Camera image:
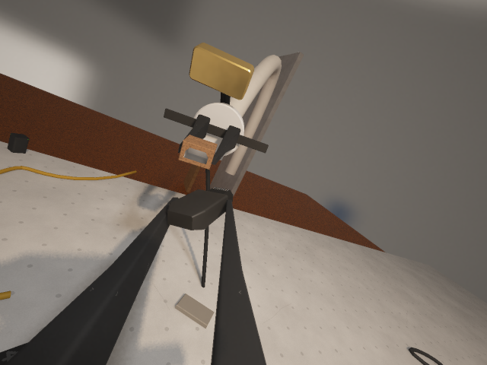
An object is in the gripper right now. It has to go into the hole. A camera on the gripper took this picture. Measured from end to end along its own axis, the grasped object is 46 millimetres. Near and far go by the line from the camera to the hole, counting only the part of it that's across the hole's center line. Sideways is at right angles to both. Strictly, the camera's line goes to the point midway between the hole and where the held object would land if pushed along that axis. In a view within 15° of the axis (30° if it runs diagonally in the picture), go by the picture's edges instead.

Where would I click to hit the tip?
(222, 193)
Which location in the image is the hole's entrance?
(196, 155)
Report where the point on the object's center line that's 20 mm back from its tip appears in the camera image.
(207, 203)
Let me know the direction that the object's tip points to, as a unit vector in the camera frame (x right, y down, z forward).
[0.35, -0.22, 0.91]
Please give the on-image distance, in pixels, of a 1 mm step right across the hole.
1.5
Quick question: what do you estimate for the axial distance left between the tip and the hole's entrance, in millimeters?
19.5
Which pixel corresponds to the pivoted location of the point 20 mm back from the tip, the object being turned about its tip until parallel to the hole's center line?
(220, 208)
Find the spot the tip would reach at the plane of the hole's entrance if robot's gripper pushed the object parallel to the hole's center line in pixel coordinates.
(223, 182)
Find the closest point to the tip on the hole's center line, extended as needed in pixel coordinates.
(191, 163)
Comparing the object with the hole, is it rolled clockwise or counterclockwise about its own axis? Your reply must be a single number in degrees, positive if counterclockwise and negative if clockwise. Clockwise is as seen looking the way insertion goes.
16
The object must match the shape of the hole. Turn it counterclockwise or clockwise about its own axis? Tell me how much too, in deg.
16 degrees clockwise
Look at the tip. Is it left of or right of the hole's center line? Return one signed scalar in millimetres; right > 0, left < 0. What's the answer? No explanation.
24.7
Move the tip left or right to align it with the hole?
Left
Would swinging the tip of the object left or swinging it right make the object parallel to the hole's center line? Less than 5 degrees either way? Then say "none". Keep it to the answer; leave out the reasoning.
Left
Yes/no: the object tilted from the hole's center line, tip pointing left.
No
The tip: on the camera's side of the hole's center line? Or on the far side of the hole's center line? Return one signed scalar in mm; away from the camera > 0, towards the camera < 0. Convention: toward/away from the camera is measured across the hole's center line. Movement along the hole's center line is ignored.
12.9
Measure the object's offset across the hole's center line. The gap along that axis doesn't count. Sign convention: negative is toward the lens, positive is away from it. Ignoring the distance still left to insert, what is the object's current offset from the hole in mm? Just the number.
12.9
